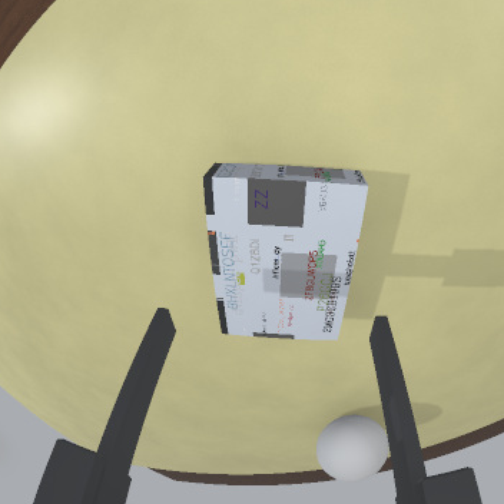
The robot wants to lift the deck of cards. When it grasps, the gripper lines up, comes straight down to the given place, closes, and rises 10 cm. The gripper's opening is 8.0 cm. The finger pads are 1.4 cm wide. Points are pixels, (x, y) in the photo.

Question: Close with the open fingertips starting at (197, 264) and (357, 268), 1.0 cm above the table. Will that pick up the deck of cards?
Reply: Yes
